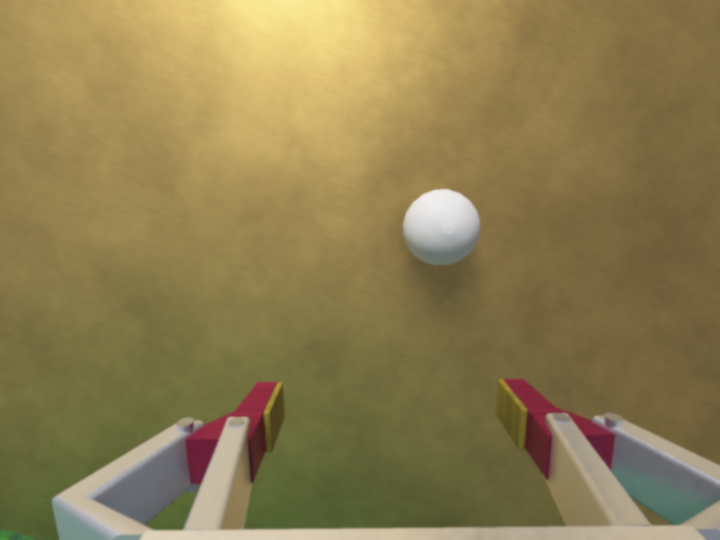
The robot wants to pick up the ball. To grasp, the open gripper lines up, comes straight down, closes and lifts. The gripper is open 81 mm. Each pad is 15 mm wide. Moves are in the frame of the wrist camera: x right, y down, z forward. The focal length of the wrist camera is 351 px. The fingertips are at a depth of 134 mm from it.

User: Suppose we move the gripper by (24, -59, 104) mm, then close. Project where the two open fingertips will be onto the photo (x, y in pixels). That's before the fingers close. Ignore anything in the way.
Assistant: (353, 255) and (473, 253)

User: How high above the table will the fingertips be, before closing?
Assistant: 13 mm

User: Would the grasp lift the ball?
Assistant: No.
